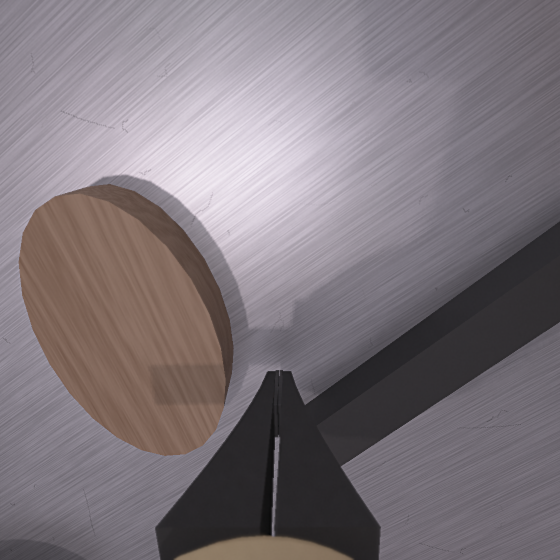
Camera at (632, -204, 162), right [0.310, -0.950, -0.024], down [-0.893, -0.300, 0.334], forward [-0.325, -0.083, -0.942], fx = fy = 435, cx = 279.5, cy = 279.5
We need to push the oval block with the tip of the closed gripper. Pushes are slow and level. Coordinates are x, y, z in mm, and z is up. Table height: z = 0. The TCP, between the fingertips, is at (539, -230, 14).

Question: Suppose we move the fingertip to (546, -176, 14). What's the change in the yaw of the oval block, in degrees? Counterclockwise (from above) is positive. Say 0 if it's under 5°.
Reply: 0

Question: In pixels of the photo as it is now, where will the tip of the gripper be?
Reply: (149, 329)

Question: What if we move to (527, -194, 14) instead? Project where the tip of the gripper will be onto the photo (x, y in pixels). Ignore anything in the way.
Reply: (181, 384)

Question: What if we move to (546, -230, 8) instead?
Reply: (285, 363)
